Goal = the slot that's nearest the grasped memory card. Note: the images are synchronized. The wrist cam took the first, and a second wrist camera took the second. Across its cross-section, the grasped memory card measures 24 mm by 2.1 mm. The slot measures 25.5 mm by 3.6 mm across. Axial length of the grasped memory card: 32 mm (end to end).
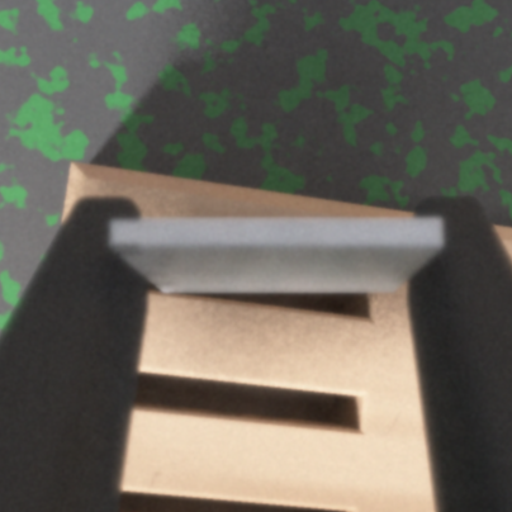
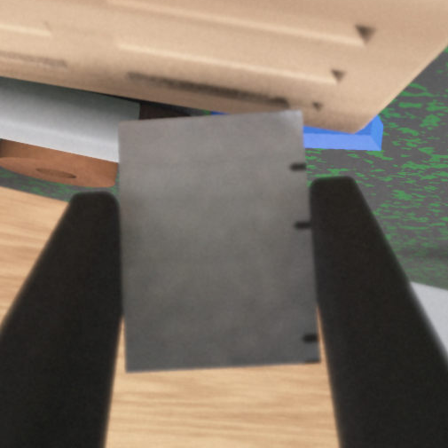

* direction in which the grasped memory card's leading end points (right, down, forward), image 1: [0.00, 0.20, 0.98]
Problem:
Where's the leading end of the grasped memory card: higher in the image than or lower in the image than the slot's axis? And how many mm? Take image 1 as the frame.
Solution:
0 mm
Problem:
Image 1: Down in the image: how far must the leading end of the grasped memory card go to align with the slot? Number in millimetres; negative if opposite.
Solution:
0
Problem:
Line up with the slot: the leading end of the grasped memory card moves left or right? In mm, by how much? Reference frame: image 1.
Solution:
left, 1 mm
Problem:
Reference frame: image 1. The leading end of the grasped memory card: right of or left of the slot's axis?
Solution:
right
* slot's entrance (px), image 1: (260, 287)
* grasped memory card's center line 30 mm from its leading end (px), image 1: (276, 236)
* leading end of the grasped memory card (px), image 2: (209, 117)
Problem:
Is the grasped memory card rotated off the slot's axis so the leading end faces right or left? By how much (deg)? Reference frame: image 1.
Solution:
right, 12°
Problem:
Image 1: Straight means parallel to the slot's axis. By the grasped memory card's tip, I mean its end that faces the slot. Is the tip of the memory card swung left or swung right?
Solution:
It's swung right.
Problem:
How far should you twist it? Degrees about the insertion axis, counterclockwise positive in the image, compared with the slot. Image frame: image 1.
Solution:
-6
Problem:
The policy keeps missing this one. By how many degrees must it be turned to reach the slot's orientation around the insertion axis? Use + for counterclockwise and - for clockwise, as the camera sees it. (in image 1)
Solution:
-6°
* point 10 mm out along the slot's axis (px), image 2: (211, 165)
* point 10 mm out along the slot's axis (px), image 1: (278, 279)
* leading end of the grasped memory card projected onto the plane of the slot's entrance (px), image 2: (213, 91)
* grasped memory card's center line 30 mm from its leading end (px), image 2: (222, 351)
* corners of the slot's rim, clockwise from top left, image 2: (126, 71), (320, 104), (315, 112), (128, 81)
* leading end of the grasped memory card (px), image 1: (278, 282)
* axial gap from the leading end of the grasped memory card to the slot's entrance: 4 mm
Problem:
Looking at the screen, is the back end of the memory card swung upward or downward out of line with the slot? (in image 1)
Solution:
upward
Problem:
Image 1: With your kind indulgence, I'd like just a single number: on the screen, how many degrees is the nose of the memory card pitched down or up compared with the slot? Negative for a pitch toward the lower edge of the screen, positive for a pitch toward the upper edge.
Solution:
-2°
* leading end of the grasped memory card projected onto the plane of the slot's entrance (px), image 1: (272, 284)
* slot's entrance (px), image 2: (223, 92)
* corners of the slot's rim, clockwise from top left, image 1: (144, 255), (374, 286), (371, 318), (139, 288)
